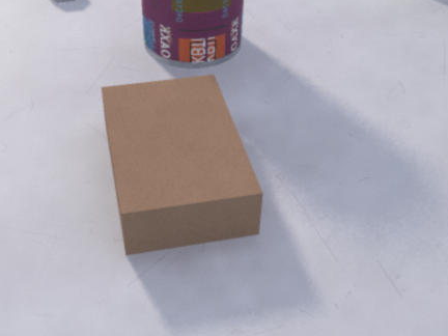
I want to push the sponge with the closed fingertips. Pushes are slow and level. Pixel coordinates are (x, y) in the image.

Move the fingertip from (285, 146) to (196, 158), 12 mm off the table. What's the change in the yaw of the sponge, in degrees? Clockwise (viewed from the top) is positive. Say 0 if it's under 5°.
0
